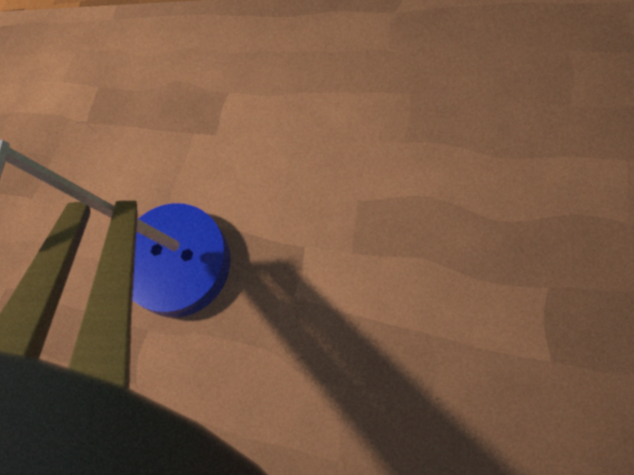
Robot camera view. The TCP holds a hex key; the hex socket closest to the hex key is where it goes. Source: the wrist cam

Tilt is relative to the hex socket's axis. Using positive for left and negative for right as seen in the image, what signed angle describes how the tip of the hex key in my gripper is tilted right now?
-22°
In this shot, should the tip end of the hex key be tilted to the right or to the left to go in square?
It should be tilted to the left.
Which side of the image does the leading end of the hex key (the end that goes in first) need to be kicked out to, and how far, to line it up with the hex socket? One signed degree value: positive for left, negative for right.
22°
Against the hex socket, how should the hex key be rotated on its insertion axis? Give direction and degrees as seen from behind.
Clockwise 17°
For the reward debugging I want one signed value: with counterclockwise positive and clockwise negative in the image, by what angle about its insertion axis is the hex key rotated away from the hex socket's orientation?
17°
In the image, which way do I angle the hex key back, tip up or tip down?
Tip up
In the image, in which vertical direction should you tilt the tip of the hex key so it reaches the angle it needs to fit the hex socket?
Up
